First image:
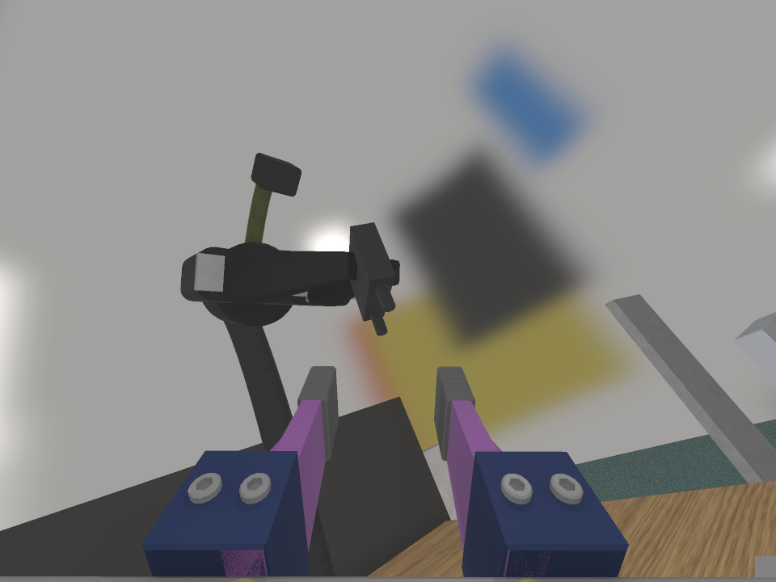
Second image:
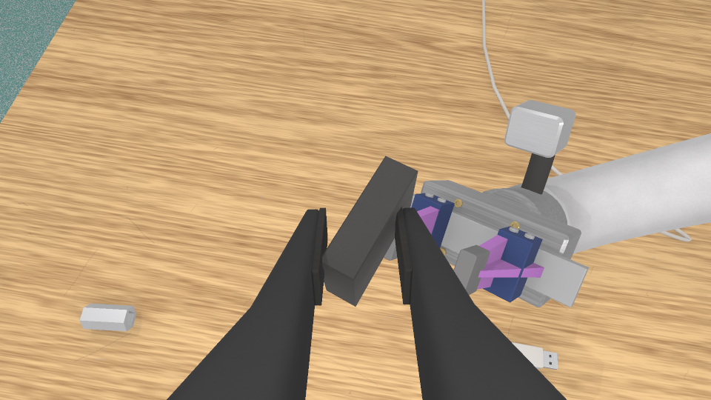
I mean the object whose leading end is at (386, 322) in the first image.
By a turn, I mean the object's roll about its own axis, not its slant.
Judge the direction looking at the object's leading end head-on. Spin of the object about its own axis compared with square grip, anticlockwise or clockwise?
Anticlockwise
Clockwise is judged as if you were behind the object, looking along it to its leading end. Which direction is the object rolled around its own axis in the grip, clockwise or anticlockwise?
Clockwise
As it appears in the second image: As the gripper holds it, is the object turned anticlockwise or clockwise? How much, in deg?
30.1 degrees clockwise
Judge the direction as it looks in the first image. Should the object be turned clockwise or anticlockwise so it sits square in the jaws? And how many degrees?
30.1 degrees clockwise
